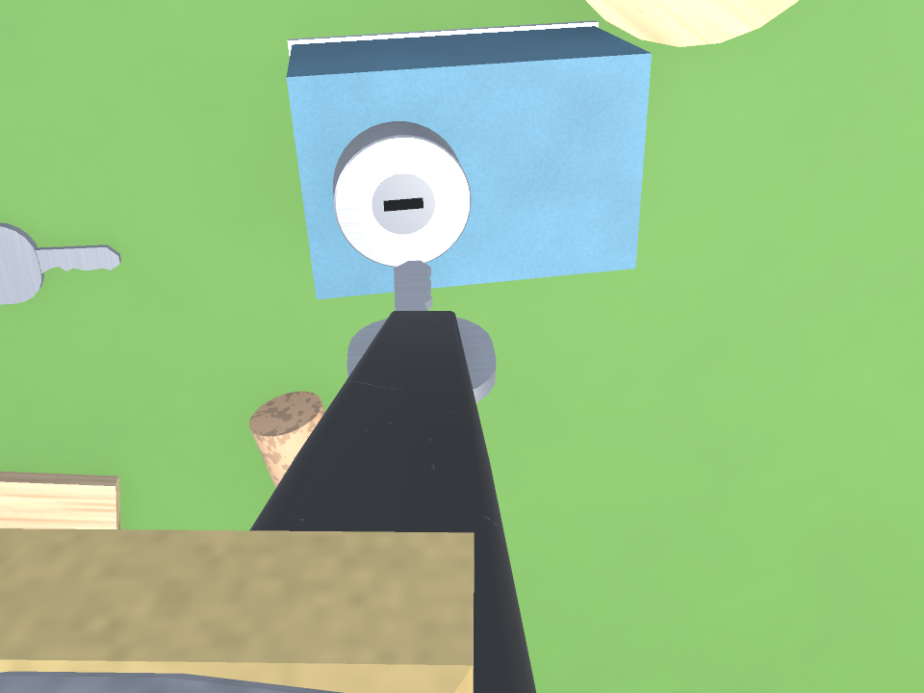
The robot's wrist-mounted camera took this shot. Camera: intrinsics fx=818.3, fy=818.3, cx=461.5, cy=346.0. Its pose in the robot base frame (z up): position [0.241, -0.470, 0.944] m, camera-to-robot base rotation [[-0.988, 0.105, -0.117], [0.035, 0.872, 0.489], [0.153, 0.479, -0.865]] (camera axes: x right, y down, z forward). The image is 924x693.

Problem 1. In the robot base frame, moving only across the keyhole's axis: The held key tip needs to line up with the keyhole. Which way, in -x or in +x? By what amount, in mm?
0 mm

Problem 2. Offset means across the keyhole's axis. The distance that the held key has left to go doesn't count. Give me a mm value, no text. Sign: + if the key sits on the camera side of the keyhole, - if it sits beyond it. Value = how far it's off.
-4

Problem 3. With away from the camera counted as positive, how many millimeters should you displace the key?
-4 mm

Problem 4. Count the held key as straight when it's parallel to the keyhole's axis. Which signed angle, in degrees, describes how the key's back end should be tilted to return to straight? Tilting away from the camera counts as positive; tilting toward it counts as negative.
-3°

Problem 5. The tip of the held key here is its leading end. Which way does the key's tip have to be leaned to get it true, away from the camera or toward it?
Away

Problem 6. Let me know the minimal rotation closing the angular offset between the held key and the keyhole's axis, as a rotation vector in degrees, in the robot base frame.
[4, -4, 0]

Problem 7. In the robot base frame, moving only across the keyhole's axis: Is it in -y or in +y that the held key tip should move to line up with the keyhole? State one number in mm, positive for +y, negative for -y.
-4

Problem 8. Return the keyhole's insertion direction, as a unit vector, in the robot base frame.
[0.00, 0.00, -1.00]

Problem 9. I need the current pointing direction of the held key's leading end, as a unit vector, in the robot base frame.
[-0.07, -0.07, -0.99]

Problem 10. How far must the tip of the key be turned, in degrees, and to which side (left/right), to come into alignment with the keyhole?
5 degrees, left

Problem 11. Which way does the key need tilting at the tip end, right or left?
Left

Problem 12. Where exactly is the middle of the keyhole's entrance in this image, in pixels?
(403, 204)

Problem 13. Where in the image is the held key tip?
(414, 264)

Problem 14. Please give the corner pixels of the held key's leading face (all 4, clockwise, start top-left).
(408, 260), (420, 260), (420, 268), (408, 269)

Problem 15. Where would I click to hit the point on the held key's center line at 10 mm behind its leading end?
(416, 289)

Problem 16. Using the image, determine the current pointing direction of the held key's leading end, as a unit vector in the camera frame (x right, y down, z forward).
[-0.08, -0.55, 0.83]

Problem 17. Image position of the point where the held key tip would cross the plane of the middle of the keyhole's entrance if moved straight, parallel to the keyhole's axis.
(403, 221)

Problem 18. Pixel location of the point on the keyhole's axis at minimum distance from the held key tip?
(415, 246)
